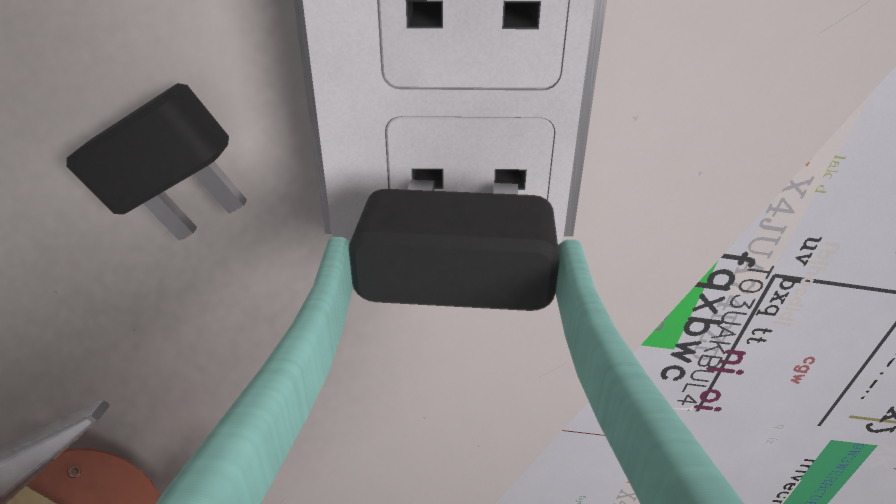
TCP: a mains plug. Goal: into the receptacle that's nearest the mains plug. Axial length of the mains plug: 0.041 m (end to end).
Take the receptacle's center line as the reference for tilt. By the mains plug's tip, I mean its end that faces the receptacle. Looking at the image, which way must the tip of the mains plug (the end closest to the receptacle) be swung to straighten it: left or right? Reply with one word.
left
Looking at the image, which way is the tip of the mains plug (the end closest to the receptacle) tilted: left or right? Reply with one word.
right
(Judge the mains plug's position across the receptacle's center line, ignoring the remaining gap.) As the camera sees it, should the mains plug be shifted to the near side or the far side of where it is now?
the near side
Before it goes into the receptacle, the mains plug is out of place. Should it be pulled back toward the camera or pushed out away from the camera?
Pulled back
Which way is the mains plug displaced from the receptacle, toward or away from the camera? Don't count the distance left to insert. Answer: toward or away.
away
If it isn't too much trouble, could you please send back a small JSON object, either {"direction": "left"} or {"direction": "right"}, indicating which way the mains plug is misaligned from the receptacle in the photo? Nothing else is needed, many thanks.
{"direction": "left"}
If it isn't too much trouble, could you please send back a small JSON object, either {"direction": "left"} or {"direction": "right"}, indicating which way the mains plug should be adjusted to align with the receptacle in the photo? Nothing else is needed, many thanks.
{"direction": "right"}
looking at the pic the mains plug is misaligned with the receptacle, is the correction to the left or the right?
to the right
